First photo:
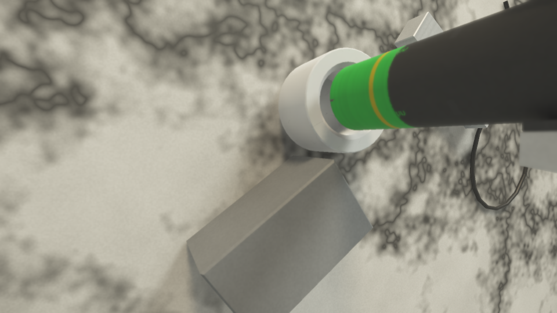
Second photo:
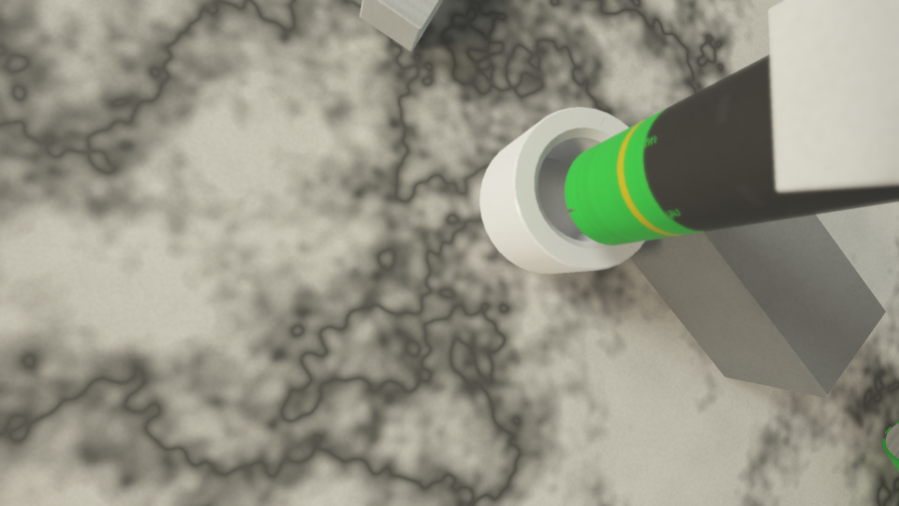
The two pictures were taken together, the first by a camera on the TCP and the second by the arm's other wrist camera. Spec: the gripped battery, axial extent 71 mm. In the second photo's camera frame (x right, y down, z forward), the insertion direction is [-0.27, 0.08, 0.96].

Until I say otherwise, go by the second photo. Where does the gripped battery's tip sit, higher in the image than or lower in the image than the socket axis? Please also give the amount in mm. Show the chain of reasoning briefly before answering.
Tip at [609, 195], socket at [590, 187]
Gap along the axis ≈ 6.4 mm
Pushed straight in, it lands at [591, 200]
Its miss has a component of 13.2 px toward the bottom of the picture
Scale that way ≈ 4.55 px/mm
Offset = 13.2 / 4.55 = 2.9 mm
=> Lower, 2.9 mm
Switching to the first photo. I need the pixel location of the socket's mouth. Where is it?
[351, 101]
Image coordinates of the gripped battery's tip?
[356, 98]
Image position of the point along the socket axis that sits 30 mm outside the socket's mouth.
[425, 87]
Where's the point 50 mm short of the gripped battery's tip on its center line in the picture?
[545, 60]
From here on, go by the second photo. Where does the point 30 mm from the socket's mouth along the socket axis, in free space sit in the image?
[693, 148]
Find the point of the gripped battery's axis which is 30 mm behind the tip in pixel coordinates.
[729, 155]
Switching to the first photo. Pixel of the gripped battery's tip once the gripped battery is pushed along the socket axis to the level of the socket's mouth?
[344, 100]
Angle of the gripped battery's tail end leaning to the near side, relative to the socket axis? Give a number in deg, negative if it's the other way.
0
